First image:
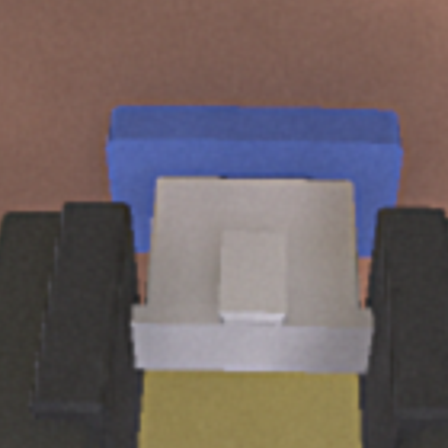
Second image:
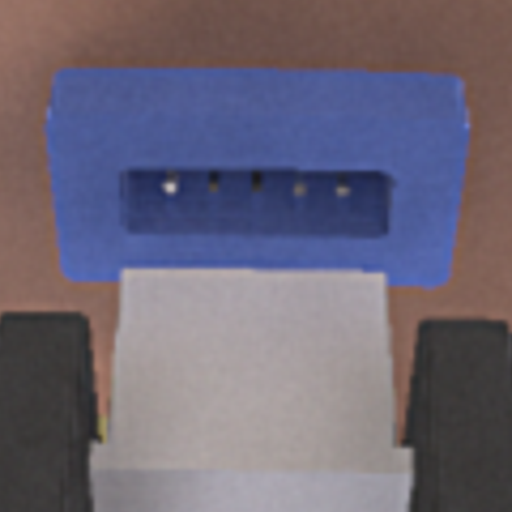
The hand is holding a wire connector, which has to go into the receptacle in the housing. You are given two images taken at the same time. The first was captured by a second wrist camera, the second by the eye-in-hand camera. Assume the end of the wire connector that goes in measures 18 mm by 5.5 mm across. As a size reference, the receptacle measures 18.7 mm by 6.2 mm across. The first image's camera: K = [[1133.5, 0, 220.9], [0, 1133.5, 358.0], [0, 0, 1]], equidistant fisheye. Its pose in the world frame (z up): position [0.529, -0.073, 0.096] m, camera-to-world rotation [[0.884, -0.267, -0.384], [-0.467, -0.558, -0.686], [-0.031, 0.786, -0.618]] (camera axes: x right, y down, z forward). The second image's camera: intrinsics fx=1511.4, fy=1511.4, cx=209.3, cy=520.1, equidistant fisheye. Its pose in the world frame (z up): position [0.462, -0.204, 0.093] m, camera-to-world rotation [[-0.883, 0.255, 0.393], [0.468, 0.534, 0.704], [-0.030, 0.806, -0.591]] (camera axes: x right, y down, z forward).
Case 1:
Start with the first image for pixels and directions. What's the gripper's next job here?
Shift the wire connector 0.0046 m to the far side. Then guide it straight in.
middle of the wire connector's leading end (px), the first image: (254, 198)
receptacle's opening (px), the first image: (253, 200)
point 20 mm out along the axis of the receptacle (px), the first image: (250, 360)
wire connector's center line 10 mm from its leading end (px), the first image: (253, 278)
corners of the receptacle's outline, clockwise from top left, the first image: (157, 176), (350, 179), (346, 224), (160, 221)
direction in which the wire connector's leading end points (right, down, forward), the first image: [0.03, -0.79, 0.61]
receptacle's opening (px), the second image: (256, 203)
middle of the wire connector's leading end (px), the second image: (253, 295)
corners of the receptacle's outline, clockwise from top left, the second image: (118, 167), (395, 172), (388, 238), (123, 234)
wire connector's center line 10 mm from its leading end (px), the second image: (252, 404)
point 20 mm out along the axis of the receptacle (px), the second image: (252, 424)
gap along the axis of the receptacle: 0.0045 m
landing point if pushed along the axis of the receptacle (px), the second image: (254, 250)
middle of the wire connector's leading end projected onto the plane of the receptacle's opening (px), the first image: (255, 166)
